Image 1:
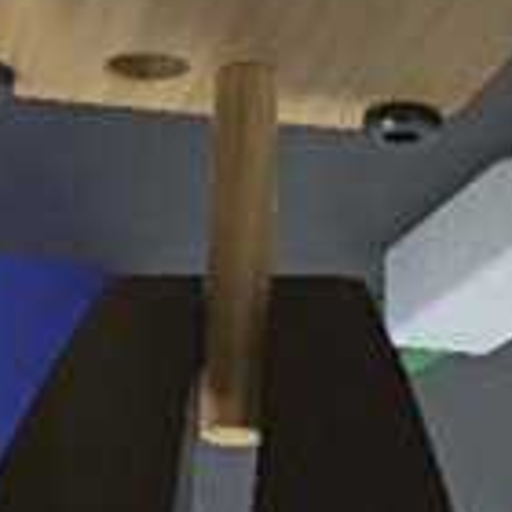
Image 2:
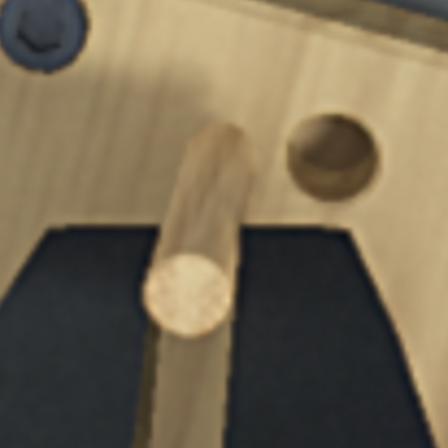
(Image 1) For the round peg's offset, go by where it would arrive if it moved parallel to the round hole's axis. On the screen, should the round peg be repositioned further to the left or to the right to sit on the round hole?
It should be repositioned further to the left.

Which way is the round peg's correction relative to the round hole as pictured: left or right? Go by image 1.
Left

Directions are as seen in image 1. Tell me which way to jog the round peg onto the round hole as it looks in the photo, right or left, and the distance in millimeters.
Left, 8.1 millimeters
